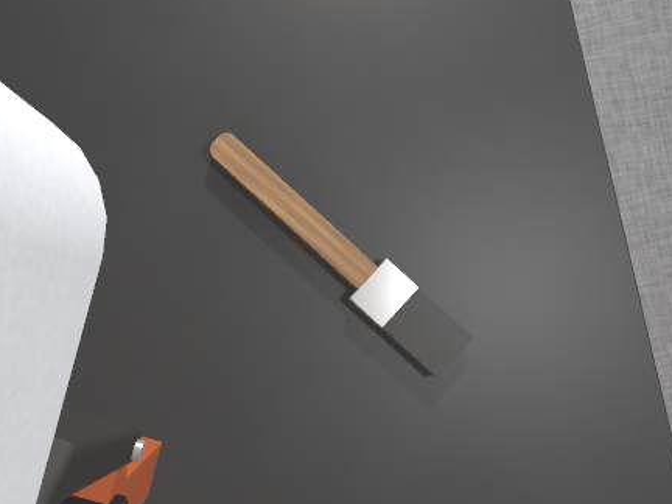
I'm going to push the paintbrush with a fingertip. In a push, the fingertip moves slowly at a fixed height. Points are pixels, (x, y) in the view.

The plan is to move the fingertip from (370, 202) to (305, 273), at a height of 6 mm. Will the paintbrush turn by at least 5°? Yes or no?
Yes
